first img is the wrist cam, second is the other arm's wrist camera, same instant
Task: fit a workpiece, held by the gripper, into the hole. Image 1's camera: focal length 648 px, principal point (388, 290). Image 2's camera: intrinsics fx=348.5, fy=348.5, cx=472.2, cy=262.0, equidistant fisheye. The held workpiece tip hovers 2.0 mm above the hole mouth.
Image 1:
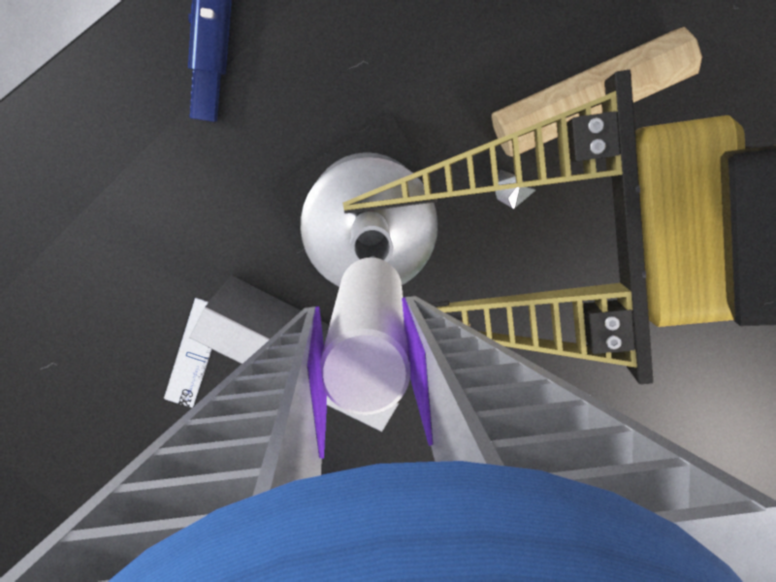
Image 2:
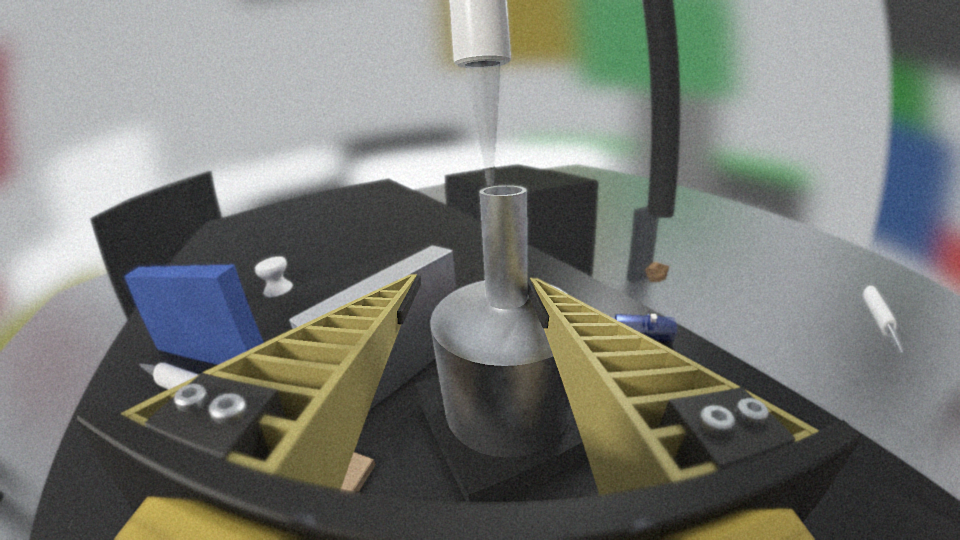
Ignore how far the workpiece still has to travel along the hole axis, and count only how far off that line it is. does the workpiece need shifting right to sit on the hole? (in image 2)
yes

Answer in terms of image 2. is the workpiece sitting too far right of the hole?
no

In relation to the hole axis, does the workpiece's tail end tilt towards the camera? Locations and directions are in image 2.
No

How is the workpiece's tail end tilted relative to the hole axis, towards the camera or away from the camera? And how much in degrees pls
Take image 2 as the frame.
2° away
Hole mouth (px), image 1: (372, 247)
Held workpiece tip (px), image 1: (373, 259)
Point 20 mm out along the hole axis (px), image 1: (373, 257)
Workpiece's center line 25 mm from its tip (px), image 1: (372, 274)
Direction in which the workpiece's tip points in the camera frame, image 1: [-0.01, -0.25, 0.97]
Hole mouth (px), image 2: (503, 190)
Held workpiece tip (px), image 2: (490, 185)
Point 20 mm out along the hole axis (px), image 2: (500, 132)
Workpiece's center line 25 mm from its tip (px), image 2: (486, 112)
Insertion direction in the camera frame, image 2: [0.07, 0.91, 0.42]
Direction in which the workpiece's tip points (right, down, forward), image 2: [0.07, 0.92, 0.38]
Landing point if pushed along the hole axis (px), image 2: (490, 190)
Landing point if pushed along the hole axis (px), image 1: (373, 258)

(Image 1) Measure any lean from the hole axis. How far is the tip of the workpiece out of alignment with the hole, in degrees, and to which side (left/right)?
2 degrees, right

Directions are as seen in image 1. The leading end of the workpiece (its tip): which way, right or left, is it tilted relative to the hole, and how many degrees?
Right, 2°
